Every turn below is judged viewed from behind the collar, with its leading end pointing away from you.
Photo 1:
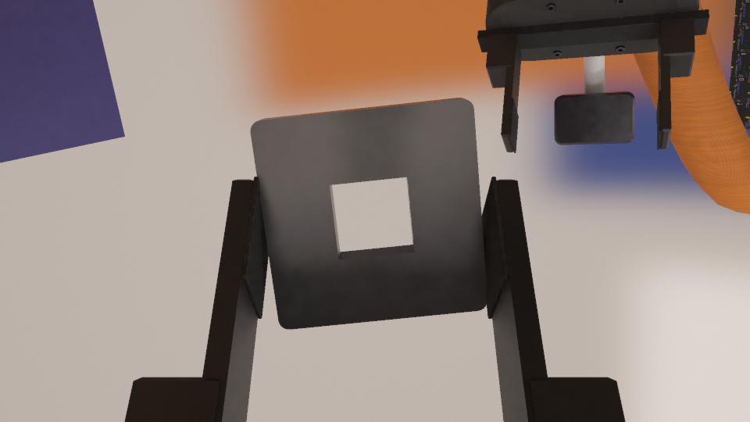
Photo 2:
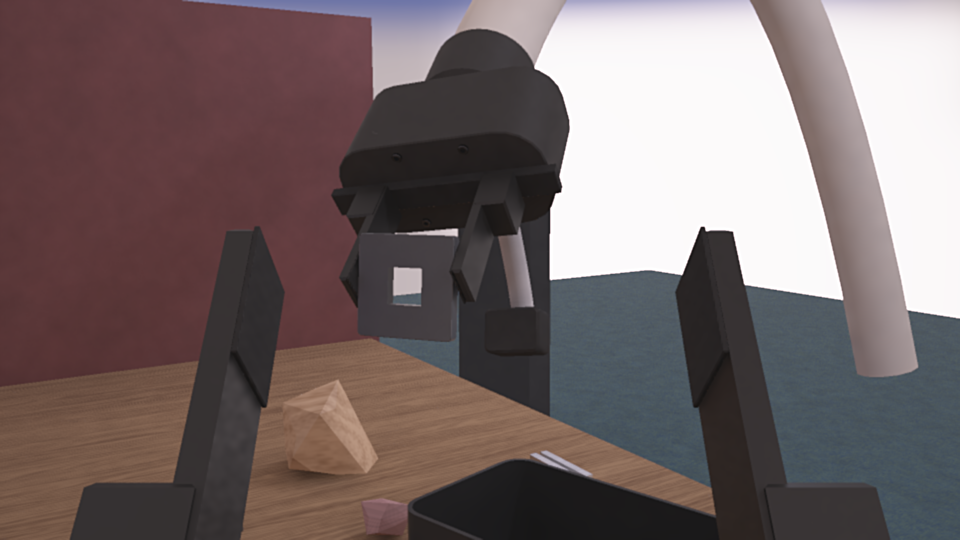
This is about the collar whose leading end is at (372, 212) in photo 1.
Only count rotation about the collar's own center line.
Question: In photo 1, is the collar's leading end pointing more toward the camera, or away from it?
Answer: away
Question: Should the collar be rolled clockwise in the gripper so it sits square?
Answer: yes
